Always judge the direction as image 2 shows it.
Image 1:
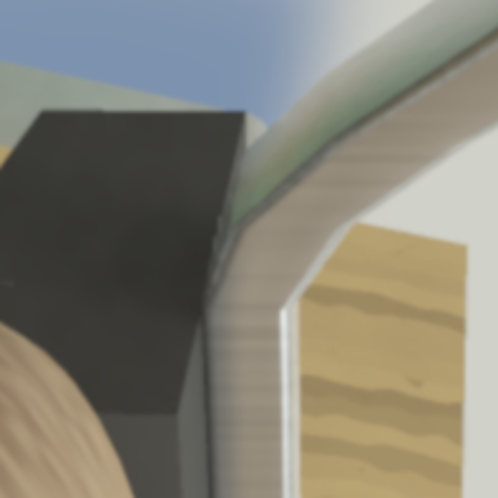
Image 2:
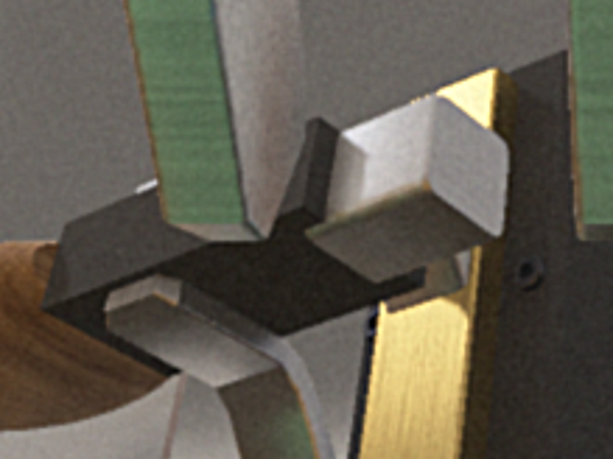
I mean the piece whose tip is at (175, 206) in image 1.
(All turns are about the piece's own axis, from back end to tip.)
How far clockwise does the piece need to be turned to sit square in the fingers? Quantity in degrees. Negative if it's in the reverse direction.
0

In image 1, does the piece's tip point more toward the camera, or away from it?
away
